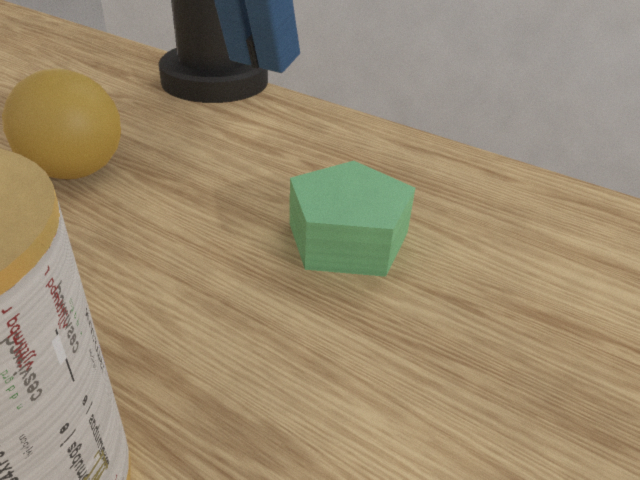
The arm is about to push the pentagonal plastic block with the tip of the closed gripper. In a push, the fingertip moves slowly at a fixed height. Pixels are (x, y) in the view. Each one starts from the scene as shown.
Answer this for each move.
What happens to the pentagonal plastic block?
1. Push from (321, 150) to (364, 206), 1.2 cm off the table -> It slides, and turns clockwise by about 35° (seen from above).
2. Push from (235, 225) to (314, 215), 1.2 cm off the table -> It slides, and turns clockwise by about 10° (seen from above).
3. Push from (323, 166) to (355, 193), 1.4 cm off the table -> It slides, and turns clockwise by about 25° (seen from above).
